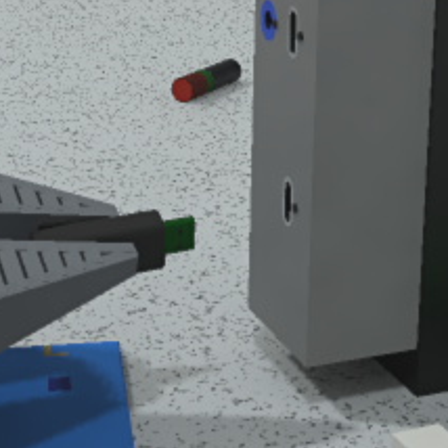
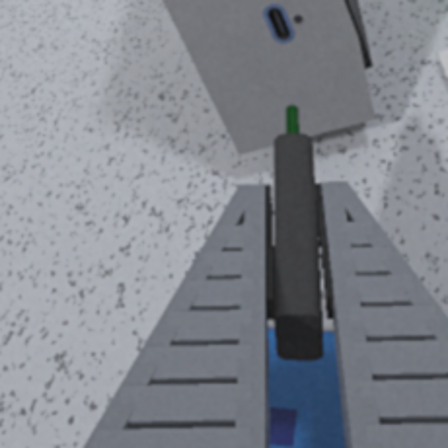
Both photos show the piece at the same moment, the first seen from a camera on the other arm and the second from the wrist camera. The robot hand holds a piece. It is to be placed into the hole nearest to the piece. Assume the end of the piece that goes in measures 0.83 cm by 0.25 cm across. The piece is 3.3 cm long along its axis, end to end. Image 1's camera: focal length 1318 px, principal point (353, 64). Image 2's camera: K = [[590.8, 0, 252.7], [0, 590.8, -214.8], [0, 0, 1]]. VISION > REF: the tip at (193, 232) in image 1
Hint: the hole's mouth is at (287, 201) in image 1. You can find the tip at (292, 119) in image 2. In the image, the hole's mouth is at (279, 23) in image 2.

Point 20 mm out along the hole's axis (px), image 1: (199, 211)
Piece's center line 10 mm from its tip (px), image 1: (146, 241)
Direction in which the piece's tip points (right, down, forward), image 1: [0.92, -0.13, 0.37]
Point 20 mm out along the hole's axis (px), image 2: (281, 97)
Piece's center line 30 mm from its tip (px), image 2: (298, 313)
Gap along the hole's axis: 21.4 mm
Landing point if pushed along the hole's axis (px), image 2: (288, 37)
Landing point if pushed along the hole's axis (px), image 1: (288, 221)
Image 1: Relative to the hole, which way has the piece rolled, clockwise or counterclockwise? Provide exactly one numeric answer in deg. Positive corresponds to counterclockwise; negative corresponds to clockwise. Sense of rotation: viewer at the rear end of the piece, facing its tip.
-17
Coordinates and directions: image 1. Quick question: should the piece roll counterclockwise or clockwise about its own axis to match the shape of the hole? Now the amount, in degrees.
Counterclockwise, 17°
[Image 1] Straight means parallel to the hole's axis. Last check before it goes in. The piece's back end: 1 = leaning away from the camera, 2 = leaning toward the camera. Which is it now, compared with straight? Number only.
1
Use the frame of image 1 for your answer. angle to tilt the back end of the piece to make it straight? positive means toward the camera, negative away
+4°
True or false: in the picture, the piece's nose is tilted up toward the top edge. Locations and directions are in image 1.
True
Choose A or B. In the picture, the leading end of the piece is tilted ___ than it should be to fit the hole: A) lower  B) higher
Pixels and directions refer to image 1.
B
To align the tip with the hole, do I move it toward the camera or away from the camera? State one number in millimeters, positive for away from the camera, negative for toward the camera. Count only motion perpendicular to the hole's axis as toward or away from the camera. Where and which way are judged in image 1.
-0.8
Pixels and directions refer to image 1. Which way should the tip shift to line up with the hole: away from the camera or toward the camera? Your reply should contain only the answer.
Toward
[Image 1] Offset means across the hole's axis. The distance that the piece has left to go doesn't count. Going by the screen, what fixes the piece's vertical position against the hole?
Bring it higher
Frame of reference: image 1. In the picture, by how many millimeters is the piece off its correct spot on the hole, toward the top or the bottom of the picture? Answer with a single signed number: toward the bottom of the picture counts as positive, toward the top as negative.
+4.2 mm
